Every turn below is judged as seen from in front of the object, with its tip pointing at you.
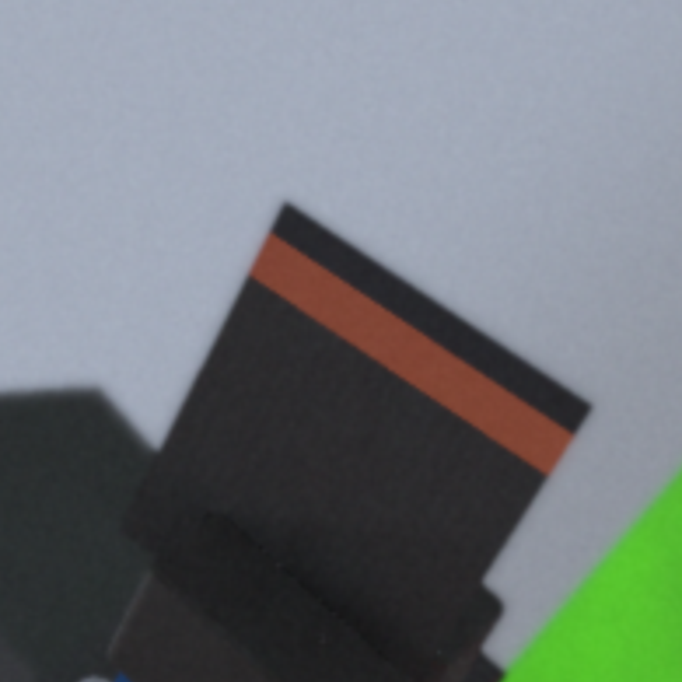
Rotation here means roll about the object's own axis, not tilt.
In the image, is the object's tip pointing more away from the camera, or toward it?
toward
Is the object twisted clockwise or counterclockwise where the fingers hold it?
counterclockwise
